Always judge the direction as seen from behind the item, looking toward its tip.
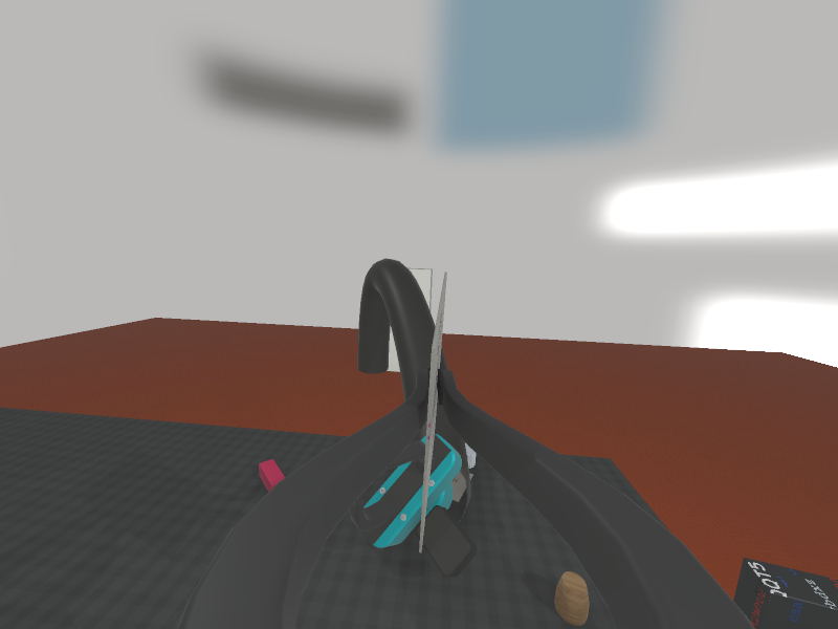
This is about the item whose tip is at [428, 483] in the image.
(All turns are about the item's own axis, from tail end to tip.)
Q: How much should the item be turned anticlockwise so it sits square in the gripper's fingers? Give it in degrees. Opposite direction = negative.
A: 7
